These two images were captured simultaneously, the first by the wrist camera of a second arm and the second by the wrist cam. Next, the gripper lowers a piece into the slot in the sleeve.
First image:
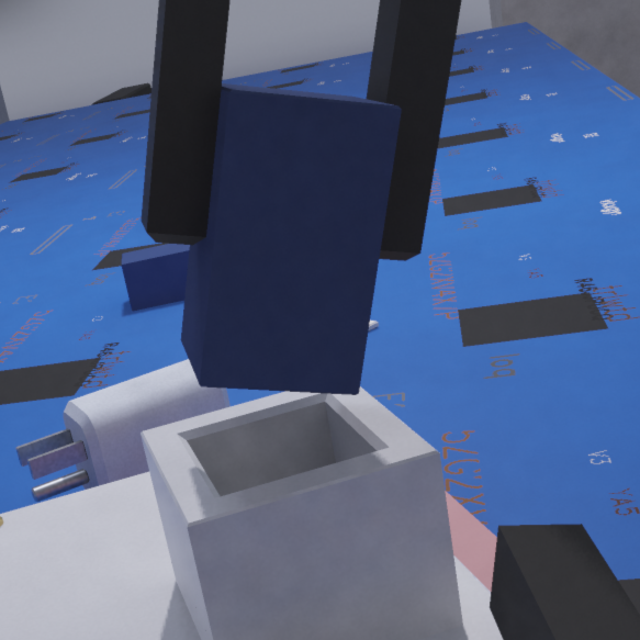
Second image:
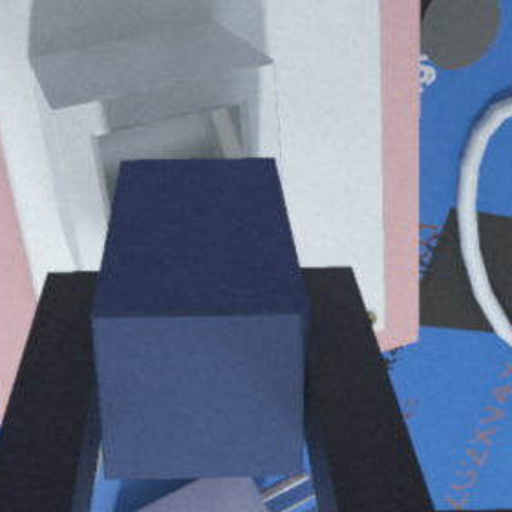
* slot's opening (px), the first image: x=276, y=440
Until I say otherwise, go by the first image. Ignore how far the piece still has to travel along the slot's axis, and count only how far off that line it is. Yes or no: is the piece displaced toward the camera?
No
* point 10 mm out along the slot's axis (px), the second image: x=197, y=212
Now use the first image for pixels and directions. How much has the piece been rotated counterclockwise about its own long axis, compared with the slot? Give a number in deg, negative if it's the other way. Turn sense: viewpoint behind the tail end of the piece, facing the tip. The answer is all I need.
-5
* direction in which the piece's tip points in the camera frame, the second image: [-0.01, -0.40, 0.92]
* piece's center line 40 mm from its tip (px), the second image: x=201, y=384
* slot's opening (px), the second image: x=180, y=188
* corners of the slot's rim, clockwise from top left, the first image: x=185, y=434, x=324, y=395, x=379, y=446, x=220, y=492
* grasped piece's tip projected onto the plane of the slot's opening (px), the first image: x=277, y=436
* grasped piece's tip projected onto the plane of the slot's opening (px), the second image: x=178, y=194
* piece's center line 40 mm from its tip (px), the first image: x=295, y=113
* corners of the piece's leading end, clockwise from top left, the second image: x=120, y=158, x=274, y=156, x=271, y=287, x=128, y=289
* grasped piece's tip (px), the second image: x=199, y=225
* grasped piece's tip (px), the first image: x=264, y=367
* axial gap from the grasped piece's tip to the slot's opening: 12.3 mm
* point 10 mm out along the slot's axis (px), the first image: x=265, y=384
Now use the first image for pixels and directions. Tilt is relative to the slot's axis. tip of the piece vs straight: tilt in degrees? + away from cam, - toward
-3°
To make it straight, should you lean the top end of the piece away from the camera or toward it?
toward
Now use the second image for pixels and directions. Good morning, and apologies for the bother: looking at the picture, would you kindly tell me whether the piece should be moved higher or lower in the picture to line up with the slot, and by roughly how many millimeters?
Higher, by 1.2 mm
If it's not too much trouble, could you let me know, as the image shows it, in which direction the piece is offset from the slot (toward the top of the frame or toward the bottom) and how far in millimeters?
Toward the bottom of the frame, 1.2 mm
